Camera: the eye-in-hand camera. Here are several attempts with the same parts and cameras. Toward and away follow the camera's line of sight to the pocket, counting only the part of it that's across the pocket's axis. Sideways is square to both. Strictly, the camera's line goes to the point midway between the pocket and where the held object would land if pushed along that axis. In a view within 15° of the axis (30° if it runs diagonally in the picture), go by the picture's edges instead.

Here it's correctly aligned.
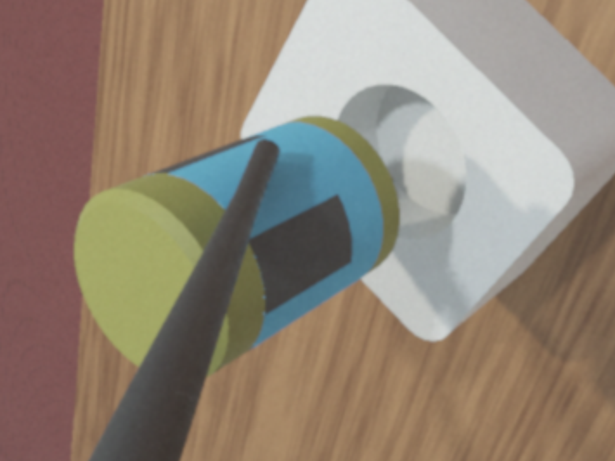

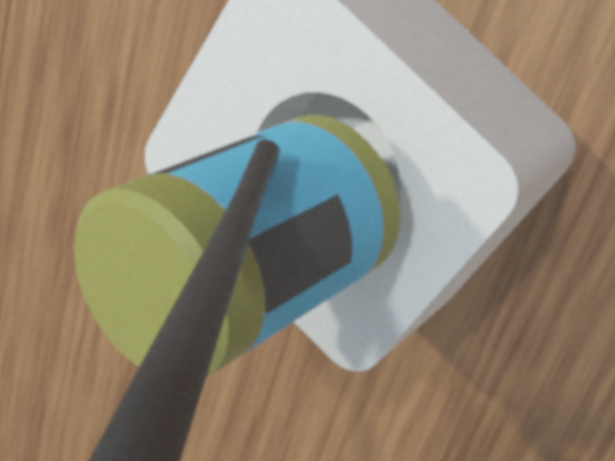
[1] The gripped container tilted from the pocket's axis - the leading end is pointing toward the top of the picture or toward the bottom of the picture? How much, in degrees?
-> up, 1 degree
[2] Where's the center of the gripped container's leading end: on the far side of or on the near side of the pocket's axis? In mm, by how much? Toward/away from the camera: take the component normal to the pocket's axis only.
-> near side, 4 mm
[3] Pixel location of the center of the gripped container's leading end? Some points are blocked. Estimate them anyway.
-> [335, 195]
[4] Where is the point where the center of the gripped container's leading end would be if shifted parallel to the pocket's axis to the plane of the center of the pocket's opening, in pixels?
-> [345, 190]
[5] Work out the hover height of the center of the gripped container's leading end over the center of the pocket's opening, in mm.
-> 5 mm

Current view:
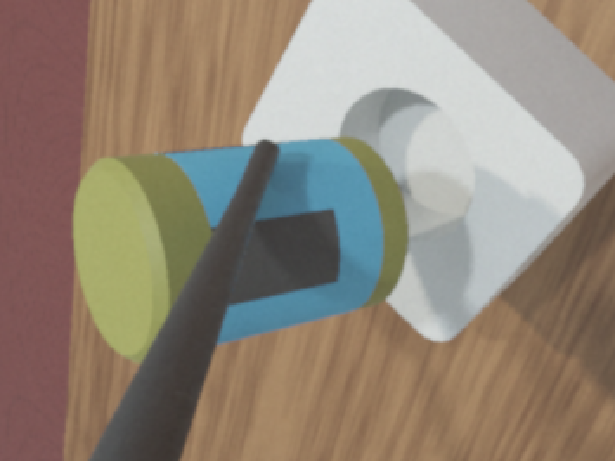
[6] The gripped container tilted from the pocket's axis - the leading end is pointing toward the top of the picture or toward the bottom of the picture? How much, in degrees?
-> down, 18 degrees
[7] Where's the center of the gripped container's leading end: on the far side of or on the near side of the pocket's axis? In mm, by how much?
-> near side, 3 mm
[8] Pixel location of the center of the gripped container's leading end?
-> [360, 221]
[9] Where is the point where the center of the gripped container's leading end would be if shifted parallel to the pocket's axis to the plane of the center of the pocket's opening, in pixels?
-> [423, 180]
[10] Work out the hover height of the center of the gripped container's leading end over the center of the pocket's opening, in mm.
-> 28 mm

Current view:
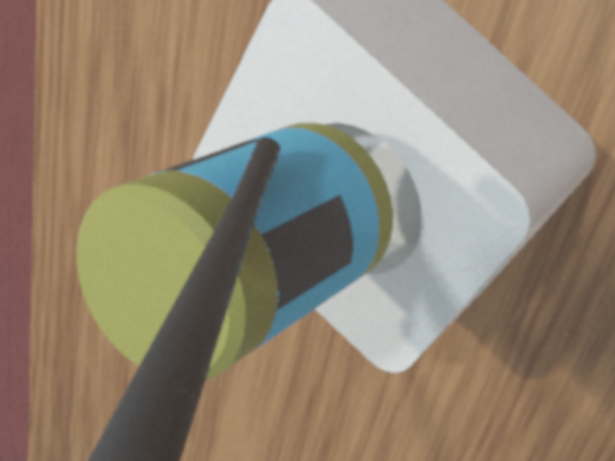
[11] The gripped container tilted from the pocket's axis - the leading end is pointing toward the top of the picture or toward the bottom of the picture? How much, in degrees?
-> down, 3 degrees
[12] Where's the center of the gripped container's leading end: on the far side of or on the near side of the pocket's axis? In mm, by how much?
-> near side, 6 mm
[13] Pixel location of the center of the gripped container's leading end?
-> [325, 201]
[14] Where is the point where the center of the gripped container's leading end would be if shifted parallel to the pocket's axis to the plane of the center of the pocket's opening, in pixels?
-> [359, 180]
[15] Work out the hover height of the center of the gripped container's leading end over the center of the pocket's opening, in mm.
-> 15 mm

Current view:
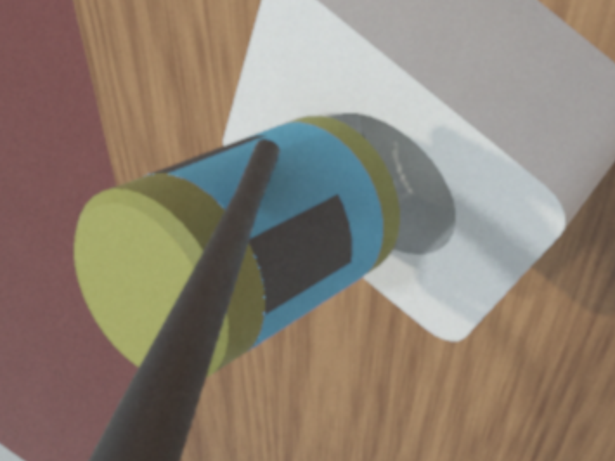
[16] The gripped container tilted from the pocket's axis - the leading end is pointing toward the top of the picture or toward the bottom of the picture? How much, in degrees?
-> down, 12 degrees
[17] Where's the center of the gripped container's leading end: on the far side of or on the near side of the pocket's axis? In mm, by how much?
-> far side, 2 mm
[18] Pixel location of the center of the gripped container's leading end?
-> [335, 195]
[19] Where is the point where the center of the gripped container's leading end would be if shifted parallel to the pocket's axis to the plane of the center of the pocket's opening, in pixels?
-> [359, 171]
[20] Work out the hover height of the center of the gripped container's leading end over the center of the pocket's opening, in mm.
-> 10 mm
